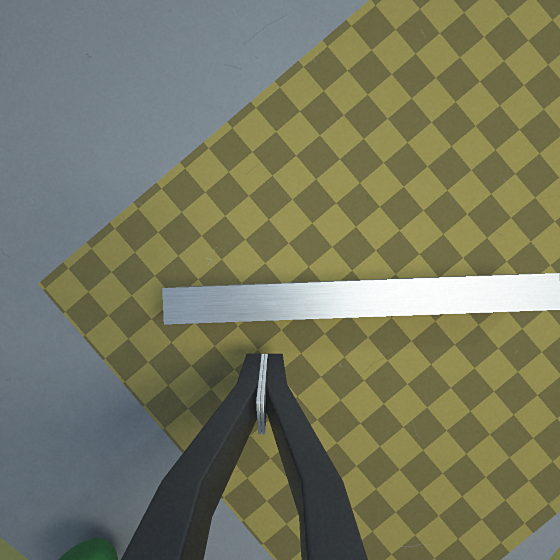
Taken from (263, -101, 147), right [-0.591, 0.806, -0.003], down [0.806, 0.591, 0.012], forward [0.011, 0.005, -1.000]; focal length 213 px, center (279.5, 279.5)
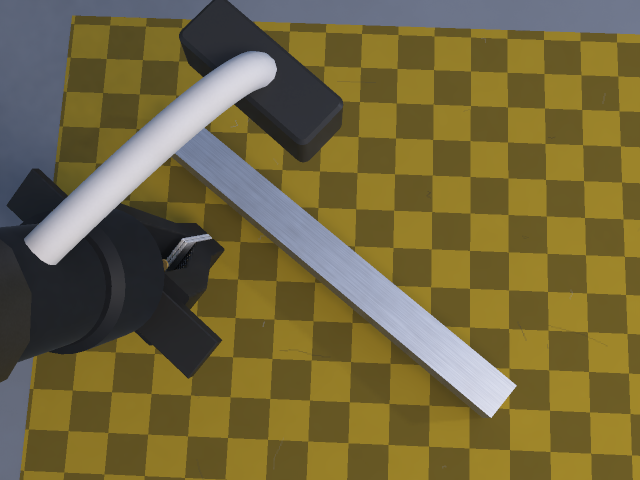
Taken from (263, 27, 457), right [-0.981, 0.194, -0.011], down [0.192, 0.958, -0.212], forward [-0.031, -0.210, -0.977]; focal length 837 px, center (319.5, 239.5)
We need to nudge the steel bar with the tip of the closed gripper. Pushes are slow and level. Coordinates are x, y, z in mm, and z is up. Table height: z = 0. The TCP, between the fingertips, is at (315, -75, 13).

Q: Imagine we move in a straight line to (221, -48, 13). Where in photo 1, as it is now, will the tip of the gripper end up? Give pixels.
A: (387, 272)

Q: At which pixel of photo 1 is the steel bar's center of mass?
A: (353, 297)

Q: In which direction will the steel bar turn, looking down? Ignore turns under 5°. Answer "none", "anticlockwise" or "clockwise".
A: none
